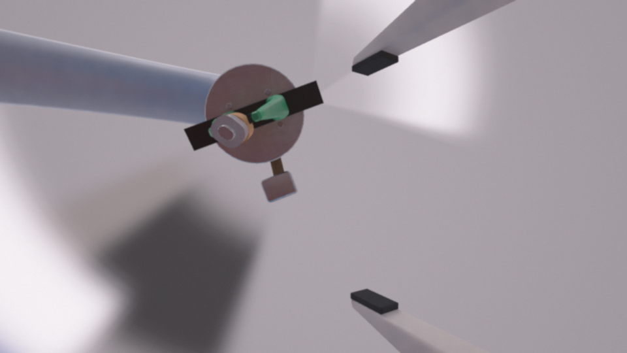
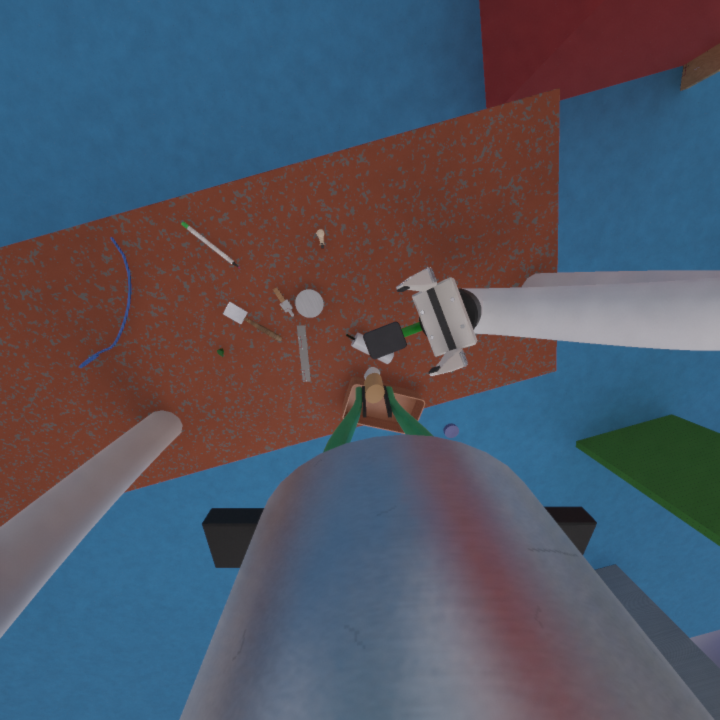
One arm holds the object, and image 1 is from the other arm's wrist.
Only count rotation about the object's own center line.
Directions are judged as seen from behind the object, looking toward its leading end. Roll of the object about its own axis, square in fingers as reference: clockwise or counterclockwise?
clockwise
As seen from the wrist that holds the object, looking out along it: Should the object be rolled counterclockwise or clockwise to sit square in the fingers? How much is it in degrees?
counterclockwise, 31 degrees
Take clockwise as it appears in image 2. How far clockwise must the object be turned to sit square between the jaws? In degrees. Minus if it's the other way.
-31
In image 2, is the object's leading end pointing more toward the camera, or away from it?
away
